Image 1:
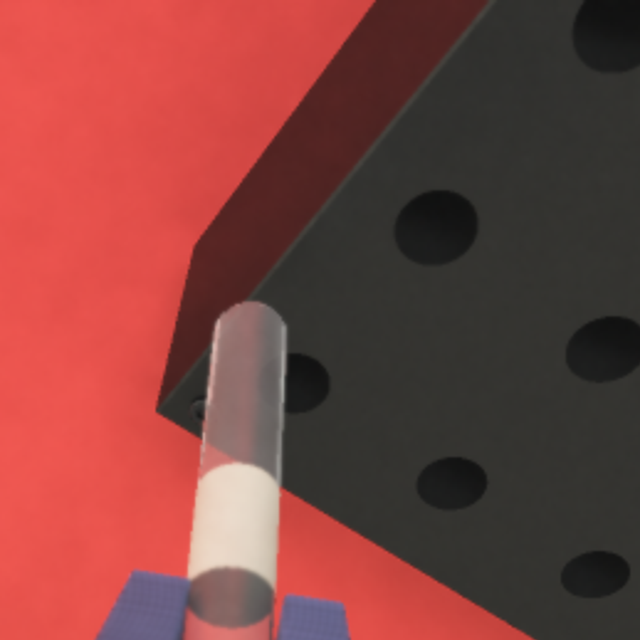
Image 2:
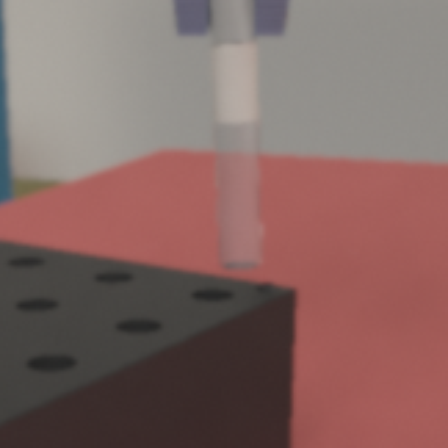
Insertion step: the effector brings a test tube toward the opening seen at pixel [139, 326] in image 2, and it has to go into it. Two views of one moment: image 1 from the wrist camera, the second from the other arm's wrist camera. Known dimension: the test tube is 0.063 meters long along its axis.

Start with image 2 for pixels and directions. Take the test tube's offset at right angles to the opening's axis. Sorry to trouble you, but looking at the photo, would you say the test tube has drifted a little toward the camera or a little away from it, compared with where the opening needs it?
away
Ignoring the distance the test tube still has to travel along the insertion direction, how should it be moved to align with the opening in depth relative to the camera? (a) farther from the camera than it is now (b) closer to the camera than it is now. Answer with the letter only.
b
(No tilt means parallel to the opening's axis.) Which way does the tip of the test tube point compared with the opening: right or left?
Right
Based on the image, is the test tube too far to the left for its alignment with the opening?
No
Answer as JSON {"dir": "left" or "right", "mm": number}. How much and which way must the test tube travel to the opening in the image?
{"dir": "left", "mm": 22.0}
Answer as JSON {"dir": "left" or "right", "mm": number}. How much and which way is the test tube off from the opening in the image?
{"dir": "right", "mm": 22.0}
